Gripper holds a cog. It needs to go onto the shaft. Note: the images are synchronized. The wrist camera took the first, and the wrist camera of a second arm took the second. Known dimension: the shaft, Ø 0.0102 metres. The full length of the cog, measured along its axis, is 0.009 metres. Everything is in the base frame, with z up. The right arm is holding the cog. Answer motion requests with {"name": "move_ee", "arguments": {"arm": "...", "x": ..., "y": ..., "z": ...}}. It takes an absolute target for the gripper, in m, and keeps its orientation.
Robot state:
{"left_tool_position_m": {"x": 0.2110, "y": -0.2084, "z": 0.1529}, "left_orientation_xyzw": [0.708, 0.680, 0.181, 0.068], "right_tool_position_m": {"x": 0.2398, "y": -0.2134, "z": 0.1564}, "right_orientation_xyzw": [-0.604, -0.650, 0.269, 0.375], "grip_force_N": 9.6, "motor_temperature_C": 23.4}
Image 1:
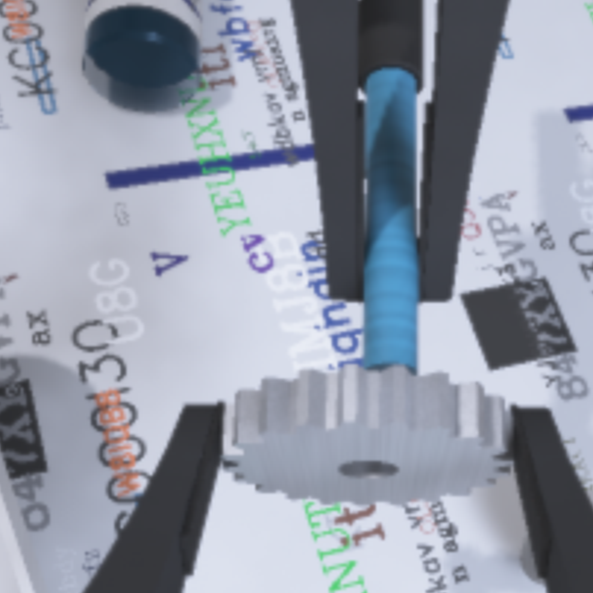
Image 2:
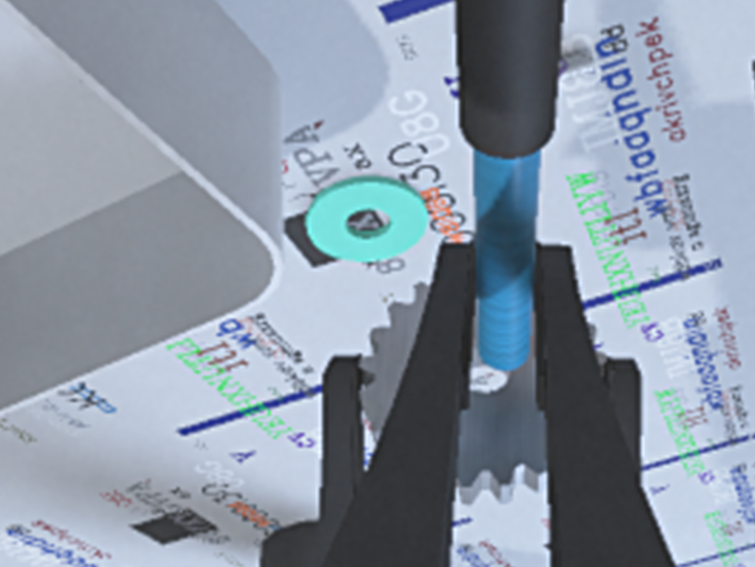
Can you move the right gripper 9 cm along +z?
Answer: {"name": "move_ee", "arguments": {"arm": "right", "x": 0.2398, "y": -0.2134, "z": 0.2464}}
